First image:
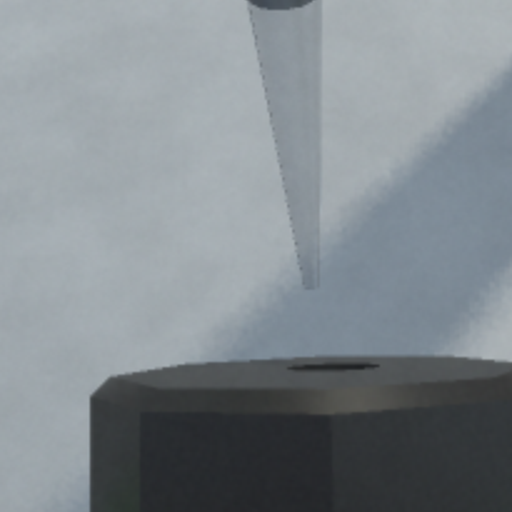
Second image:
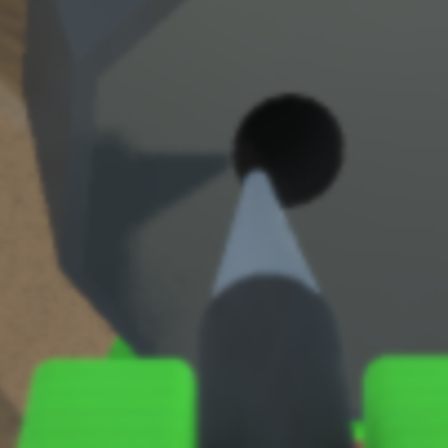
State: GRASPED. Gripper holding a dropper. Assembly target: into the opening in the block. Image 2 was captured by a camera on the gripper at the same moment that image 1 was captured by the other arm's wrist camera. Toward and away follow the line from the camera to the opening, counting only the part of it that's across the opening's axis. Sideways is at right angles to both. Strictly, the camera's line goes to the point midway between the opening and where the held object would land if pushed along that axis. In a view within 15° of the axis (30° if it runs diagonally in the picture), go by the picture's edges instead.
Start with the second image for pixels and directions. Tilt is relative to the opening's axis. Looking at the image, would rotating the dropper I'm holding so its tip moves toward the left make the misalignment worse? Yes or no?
No
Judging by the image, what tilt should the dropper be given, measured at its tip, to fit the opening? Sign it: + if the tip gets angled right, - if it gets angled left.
-7°
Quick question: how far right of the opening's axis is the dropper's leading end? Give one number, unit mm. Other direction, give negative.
-4.0
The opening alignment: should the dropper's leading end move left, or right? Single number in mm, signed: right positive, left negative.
4.0
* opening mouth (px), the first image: (333, 367)
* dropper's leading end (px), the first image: (311, 288)
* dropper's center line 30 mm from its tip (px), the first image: (289, 50)
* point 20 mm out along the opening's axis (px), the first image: (327, 192)
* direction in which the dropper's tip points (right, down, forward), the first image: [0.09, 0.95, -0.30]
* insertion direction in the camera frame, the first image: [0.03, 0.98, -0.18]
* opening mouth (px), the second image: (288, 150)
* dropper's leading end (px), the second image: (256, 182)
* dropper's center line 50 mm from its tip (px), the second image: (272, 411)
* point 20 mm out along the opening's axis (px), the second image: (329, 218)
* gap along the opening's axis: 8.9 mm
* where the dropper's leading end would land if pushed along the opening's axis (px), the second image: (241, 153)
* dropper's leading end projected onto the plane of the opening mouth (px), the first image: (314, 365)
